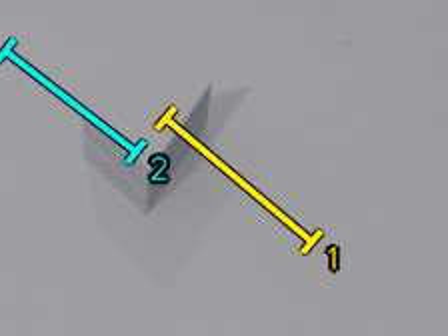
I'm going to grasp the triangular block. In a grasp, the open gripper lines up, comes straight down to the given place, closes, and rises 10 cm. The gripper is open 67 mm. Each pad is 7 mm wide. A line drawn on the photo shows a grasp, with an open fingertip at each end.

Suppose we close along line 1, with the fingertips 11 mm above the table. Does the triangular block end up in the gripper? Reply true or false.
false
